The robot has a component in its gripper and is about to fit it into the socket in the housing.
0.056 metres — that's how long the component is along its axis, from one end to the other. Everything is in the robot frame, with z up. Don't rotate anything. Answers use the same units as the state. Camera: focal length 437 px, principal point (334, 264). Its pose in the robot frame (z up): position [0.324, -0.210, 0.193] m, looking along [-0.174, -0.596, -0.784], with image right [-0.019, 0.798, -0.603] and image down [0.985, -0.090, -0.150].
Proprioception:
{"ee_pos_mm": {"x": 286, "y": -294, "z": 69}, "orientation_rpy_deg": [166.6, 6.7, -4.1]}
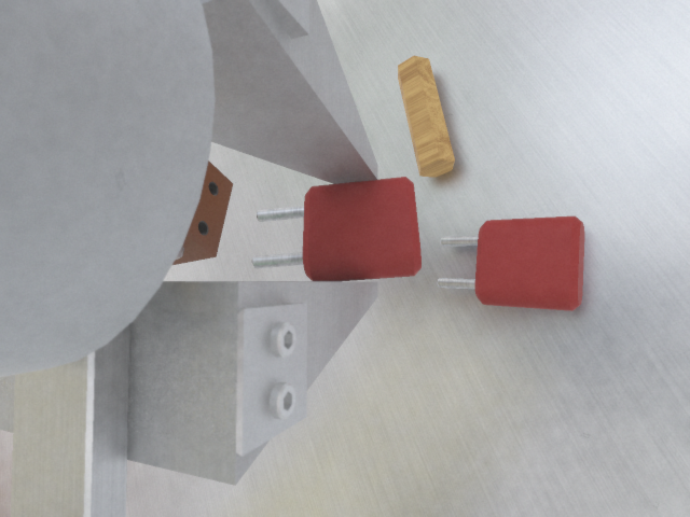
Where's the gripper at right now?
{"x": 286, "y": -294, "z": 69}
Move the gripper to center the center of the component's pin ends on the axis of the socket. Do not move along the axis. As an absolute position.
{"x": 268, "y": -296, "z": 65}
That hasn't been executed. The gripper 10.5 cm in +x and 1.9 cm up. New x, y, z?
{"x": 391, "y": -294, "z": 88}
